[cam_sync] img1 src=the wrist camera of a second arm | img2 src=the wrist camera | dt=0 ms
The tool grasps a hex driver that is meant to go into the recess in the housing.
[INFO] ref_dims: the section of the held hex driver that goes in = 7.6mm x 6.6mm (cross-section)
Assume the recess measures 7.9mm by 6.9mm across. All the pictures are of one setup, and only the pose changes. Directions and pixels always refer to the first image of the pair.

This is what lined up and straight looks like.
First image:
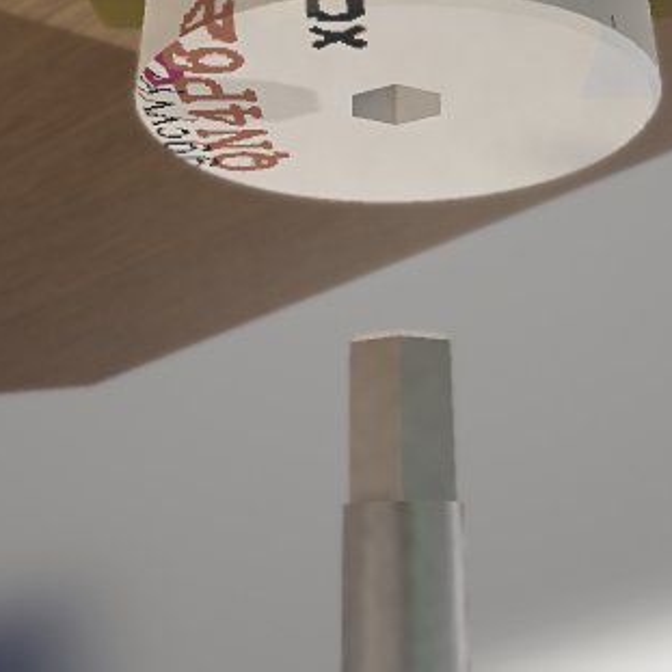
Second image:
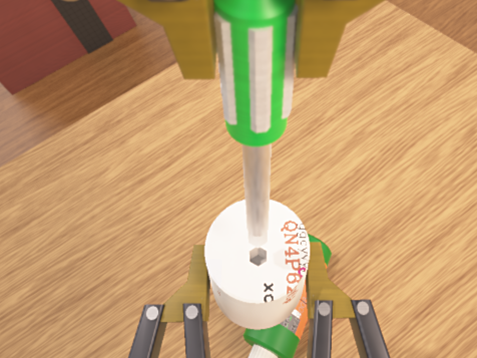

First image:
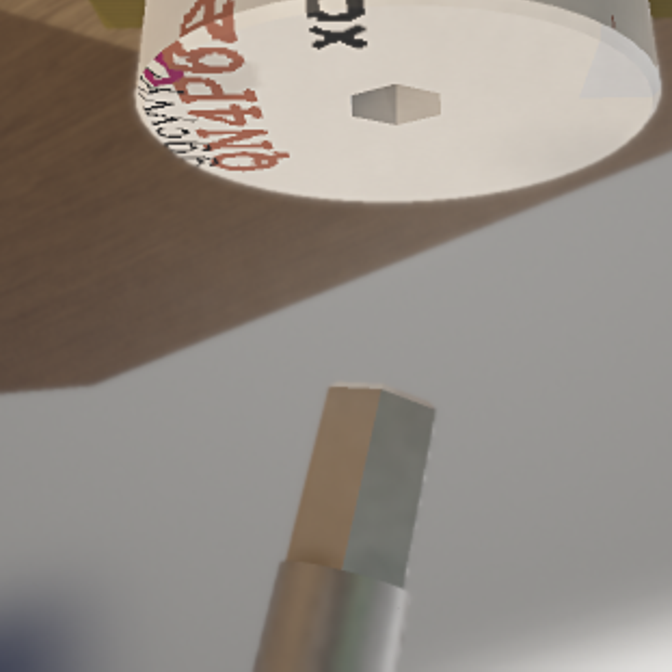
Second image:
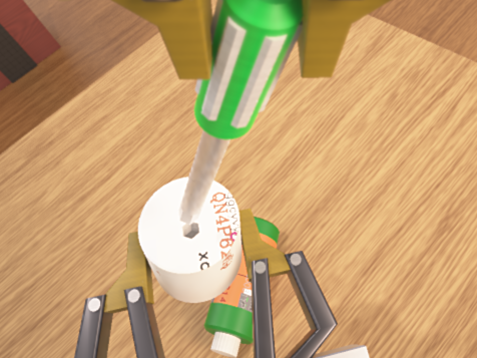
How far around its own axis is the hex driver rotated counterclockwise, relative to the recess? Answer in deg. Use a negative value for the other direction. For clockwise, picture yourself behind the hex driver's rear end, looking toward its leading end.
0.4
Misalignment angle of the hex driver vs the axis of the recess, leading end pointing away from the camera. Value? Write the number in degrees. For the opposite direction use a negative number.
7.4
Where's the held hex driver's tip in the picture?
(384, 399)

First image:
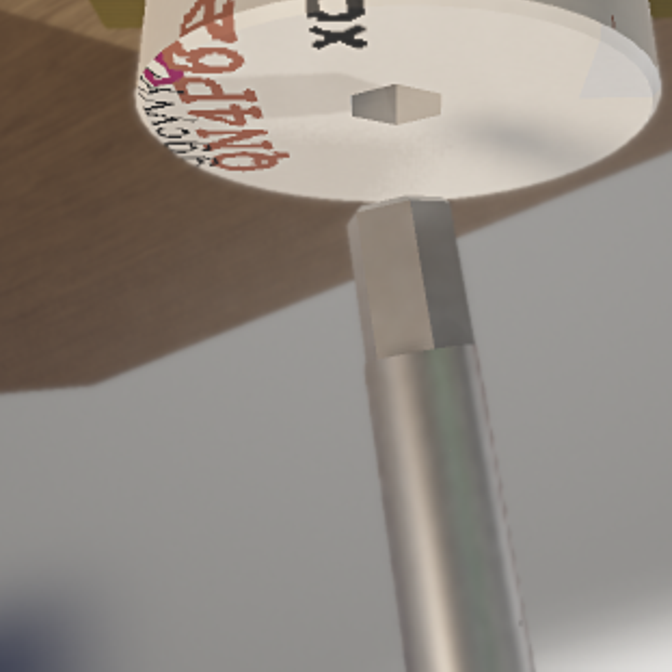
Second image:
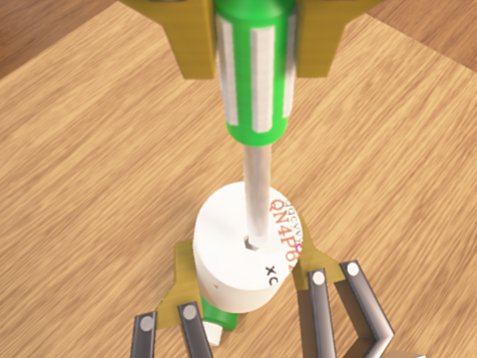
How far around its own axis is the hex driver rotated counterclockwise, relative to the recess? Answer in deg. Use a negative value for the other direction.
-12.4
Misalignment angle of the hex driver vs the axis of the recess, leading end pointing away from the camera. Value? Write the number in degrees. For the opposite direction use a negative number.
-5.5
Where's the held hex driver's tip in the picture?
(396, 207)
